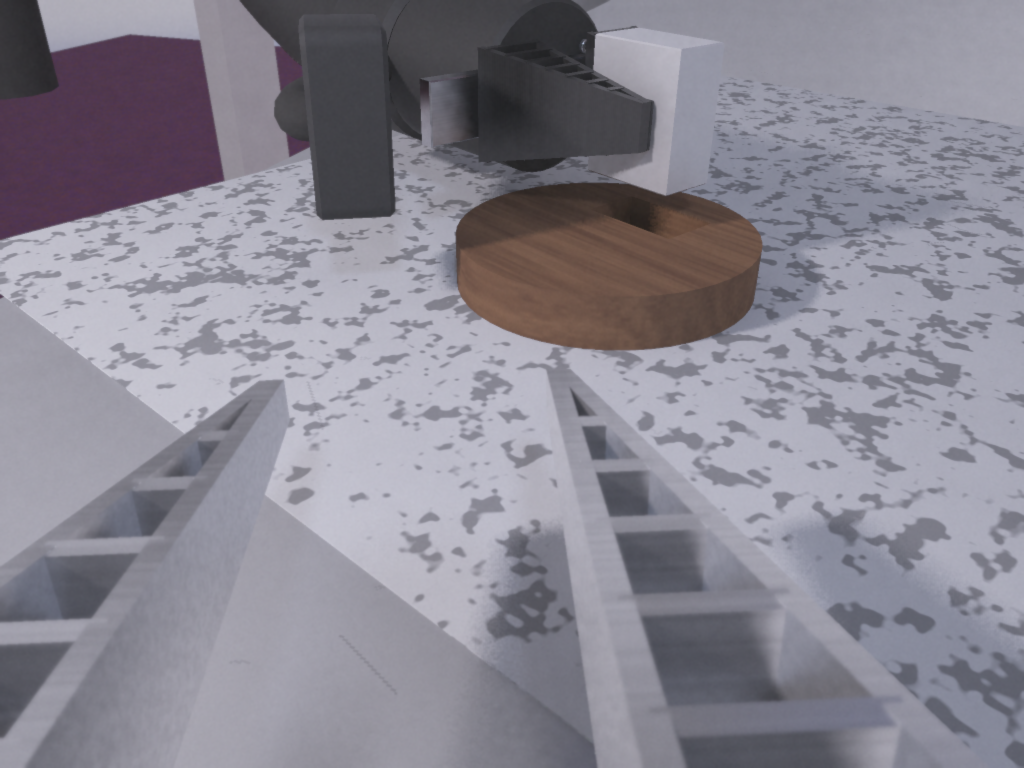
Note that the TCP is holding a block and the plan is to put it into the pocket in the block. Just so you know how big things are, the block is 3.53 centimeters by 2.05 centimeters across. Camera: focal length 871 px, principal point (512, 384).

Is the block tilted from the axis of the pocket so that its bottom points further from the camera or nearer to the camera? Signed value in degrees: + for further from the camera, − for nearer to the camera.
-1
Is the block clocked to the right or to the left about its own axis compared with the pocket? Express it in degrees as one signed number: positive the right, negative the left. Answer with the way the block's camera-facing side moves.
0
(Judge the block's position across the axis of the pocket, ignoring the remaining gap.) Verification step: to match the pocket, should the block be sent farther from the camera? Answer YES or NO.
NO
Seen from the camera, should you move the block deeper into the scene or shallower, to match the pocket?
Shallower
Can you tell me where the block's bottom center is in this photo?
(645, 177)
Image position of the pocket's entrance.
(649, 216)
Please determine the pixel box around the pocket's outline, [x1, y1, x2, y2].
[589, 196, 711, 239]
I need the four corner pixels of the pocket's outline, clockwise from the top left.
(589, 209), (631, 196), (711, 223), (669, 239)
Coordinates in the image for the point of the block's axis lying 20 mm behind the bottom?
(651, 117)
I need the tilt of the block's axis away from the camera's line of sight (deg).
73
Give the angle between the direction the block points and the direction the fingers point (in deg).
90
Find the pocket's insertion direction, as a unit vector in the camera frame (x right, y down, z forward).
[0.00, 0.85, 0.52]
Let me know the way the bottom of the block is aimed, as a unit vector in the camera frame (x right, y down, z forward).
[-0.01, 0.86, 0.51]
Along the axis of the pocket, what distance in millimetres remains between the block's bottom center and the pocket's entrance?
13.0 mm
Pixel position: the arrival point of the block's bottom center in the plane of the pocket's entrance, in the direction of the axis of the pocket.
(642, 214)
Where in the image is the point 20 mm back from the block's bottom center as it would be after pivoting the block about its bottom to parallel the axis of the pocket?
(650, 117)
